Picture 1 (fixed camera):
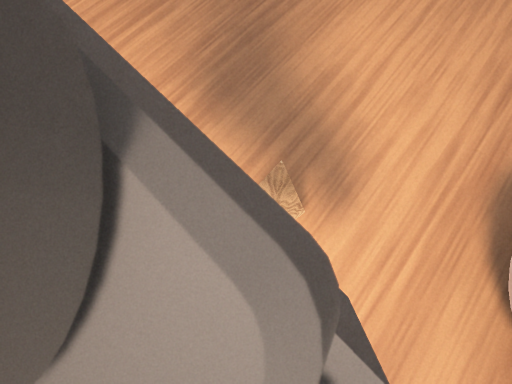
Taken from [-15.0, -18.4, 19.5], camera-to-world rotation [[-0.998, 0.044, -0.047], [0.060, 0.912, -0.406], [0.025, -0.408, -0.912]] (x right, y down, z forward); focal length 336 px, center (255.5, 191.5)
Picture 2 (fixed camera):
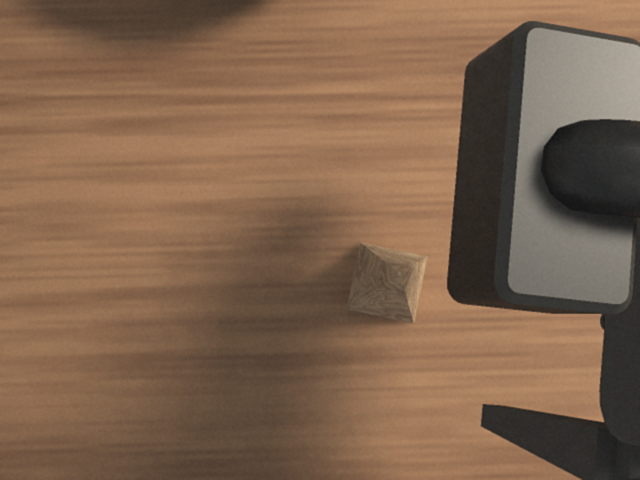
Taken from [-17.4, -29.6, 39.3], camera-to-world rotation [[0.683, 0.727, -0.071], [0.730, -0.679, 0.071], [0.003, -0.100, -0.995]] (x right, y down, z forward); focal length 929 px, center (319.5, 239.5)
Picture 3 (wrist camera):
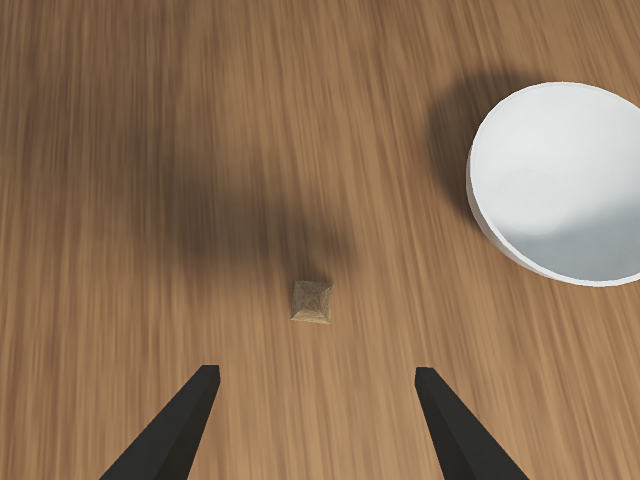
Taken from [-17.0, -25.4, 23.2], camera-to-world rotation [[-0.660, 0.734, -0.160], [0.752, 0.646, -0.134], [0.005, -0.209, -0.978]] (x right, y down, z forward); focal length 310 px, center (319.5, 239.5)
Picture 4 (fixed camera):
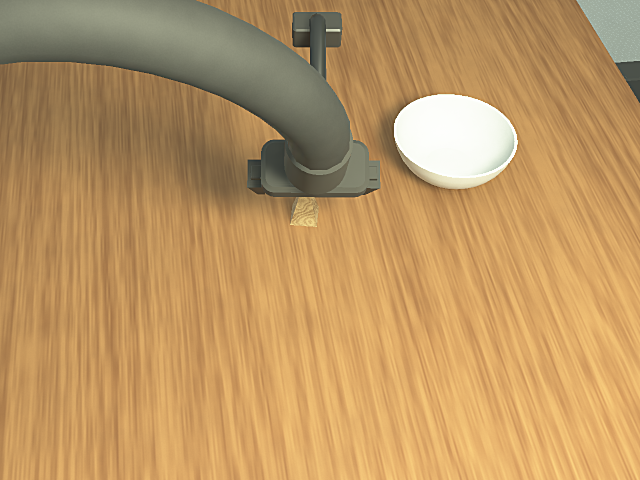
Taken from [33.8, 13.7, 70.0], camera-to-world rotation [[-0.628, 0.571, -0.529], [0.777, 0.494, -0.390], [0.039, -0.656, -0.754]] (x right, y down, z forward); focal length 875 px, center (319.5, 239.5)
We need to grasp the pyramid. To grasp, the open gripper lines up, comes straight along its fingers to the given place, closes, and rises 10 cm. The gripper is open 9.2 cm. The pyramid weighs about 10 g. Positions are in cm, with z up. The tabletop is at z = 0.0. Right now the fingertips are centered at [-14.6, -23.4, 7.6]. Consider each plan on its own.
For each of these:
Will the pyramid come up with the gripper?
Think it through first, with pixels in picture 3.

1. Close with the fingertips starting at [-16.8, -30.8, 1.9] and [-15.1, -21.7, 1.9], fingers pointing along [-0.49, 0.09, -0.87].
Open fingertips: [259, 255] and [342, 366]
Their height above the table: 1.9 cm
Way in: clear.
The fingers overlap it by 1.0 cm from their tips.
They meet a corner or a slope.
That's too steep for friction to hold.
Answer: No.

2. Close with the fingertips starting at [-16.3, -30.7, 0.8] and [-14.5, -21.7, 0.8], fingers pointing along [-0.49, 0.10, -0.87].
Open fingertips: [257, 264] and [335, 372]
Their height above the table: 0.8 cm
Way in: clear.
The fingers overlap it by 0.7 cm from their tips.
They meet a corner or a slope.
That's too steep for friction to hold.
Answer: No.
